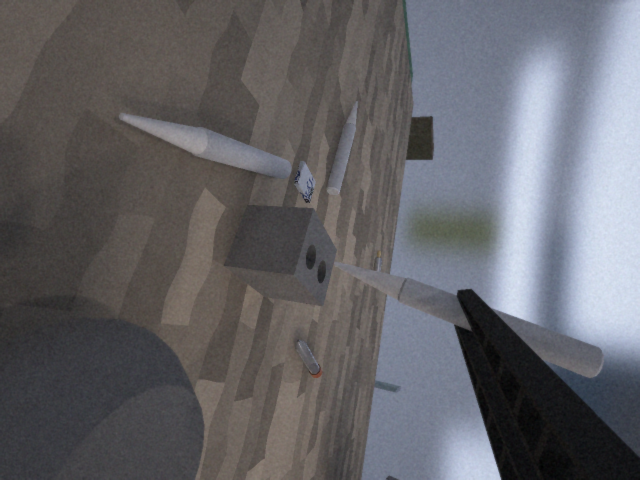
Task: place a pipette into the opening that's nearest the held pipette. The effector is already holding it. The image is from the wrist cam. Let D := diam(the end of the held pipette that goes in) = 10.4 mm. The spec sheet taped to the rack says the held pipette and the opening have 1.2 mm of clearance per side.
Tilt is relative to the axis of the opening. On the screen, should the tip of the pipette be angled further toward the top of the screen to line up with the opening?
No
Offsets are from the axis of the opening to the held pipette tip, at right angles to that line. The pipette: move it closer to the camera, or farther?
Farther
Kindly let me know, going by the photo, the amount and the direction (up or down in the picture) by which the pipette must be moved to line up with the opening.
Up, 1.9 mm
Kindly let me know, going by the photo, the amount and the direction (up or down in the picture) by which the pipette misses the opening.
Down, 1.9 mm
